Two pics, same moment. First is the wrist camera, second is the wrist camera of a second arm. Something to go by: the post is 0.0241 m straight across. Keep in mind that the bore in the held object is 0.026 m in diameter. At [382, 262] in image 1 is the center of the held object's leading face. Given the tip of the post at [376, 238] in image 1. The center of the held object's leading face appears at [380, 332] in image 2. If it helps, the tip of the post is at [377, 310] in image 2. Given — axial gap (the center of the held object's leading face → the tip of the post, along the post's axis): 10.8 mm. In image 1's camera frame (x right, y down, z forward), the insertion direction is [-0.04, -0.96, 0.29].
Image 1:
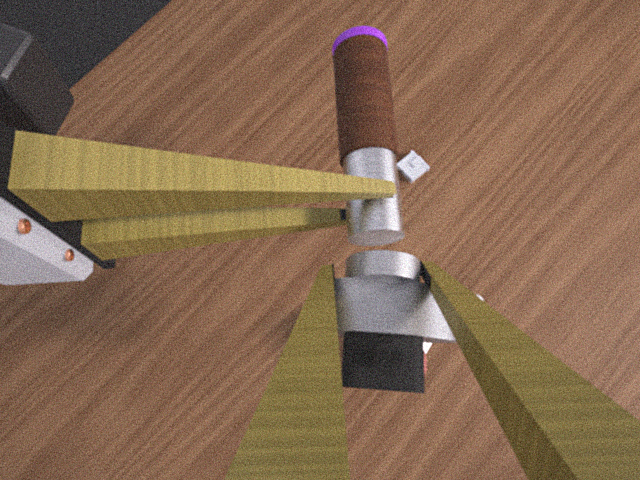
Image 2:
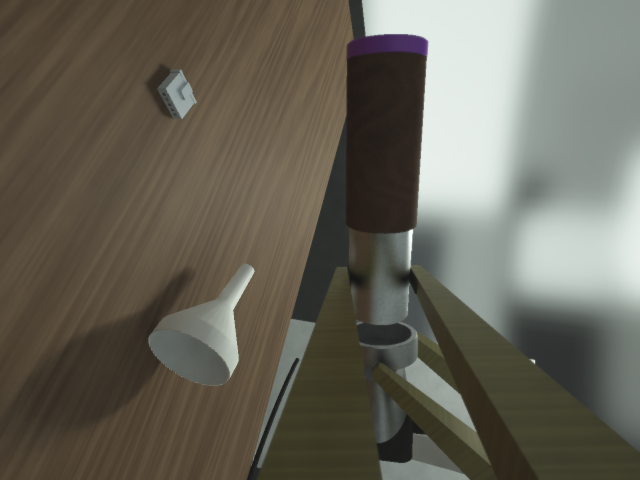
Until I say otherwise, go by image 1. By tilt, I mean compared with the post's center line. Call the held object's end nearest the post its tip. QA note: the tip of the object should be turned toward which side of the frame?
Left

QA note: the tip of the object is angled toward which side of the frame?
Right

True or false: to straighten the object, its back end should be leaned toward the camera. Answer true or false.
false

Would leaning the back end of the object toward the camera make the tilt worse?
Yes
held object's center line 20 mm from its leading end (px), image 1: [381, 310]
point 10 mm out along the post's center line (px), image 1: [378, 261]
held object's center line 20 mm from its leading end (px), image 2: [381, 376]
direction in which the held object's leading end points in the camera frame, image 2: [-0.06, -0.99, -0.16]
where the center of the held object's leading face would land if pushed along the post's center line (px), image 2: [381, 309]
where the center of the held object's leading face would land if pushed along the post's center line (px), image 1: [380, 237]
